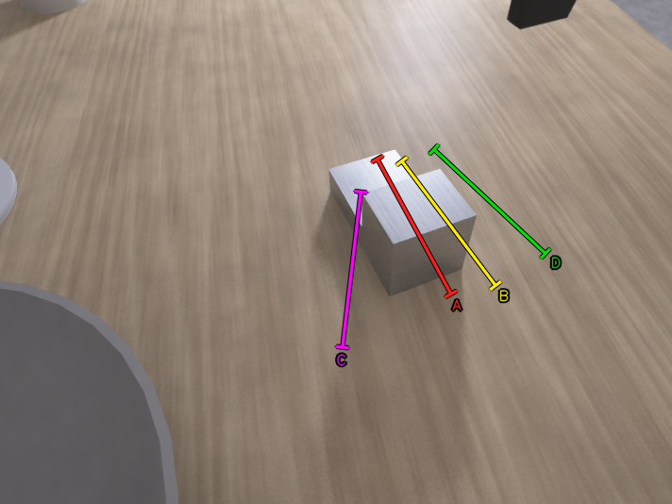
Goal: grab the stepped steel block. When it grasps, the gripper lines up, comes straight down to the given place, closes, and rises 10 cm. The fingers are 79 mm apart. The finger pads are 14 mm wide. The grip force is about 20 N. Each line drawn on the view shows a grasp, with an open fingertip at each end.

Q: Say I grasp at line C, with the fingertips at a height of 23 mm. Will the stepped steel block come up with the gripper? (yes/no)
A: no
